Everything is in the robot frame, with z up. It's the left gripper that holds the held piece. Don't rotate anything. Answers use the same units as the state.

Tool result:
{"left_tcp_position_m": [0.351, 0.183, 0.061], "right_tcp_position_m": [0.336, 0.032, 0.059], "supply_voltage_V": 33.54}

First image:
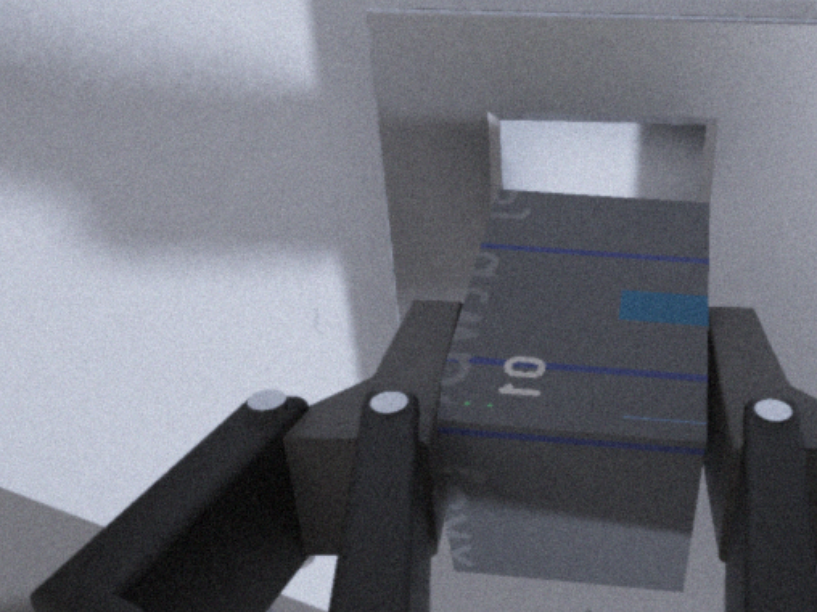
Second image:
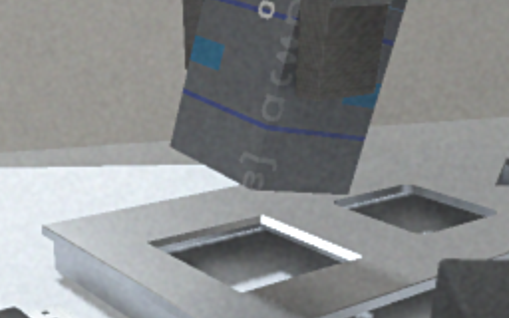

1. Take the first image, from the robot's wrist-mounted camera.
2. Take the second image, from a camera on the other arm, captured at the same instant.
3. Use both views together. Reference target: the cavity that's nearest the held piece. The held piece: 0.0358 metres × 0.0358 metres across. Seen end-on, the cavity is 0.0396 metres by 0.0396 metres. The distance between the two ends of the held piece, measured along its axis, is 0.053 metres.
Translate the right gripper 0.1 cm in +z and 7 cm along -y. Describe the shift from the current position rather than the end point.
[0.000, -0.070, 0.001]
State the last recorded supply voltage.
33.54 V
